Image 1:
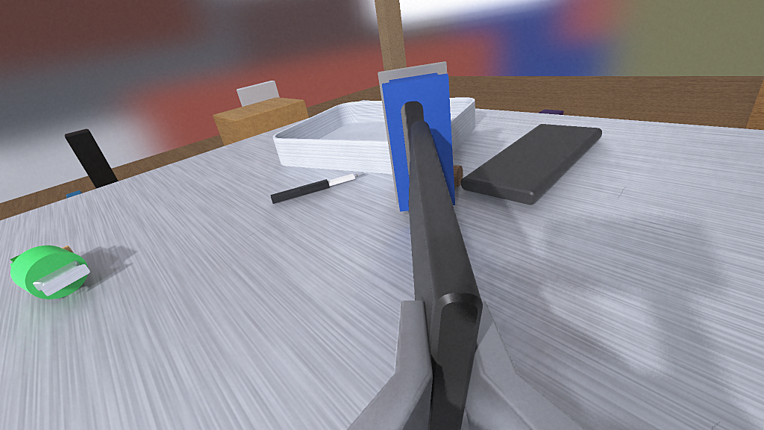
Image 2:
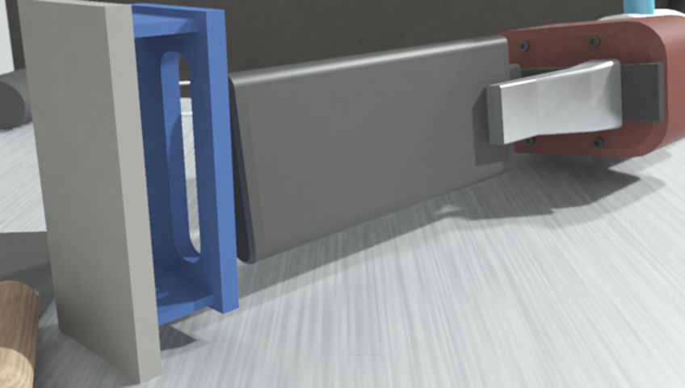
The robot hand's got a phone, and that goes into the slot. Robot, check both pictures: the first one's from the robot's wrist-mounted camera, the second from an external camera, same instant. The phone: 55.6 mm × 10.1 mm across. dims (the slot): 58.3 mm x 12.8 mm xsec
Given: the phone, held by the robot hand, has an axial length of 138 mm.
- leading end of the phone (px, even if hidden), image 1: [418, 167]
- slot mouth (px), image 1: [416, 150]
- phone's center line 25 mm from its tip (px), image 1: [420, 185]
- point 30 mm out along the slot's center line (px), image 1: [419, 169]
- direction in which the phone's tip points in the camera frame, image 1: [0.03, -0.50, 0.87]
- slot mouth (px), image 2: [197, 156]
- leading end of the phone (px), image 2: [231, 172]
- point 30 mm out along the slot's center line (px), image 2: [279, 137]
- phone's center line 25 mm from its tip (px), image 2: [295, 156]
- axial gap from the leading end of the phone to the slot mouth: 10.9 mm
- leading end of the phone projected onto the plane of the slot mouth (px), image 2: [199, 180]
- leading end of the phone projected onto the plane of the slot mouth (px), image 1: [417, 161]
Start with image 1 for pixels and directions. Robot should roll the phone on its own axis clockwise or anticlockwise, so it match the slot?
anticlockwise
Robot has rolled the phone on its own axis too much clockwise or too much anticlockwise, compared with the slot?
clockwise
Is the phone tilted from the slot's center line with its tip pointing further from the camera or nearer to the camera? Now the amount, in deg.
0 degrees
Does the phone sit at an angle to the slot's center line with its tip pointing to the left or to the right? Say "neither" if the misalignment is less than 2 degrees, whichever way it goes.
neither
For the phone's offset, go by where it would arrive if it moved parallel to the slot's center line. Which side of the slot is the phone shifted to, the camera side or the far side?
The far side, 6.7 mm.
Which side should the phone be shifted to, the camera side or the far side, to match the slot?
The camera side, 6.7 mm.
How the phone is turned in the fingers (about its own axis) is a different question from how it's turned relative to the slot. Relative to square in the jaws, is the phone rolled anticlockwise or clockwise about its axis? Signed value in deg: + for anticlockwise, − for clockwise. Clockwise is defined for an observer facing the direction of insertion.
0
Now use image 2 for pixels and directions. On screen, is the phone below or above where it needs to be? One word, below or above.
below
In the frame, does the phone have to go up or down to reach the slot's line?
It has to go up in the frame.
